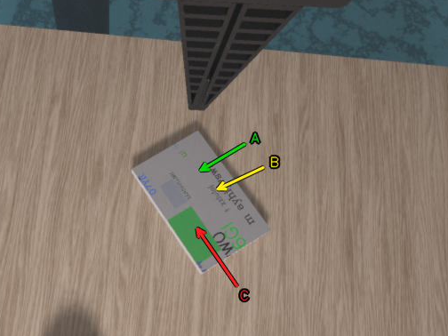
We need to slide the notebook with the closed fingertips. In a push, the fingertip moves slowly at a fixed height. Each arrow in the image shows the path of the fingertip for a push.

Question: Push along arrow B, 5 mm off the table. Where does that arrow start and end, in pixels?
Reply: From (263, 167) to (218, 188)

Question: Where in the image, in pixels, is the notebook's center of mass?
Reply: (199, 200)

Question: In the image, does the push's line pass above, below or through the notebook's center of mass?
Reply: Through it

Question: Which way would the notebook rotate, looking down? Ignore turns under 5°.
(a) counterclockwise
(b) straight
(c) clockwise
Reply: b
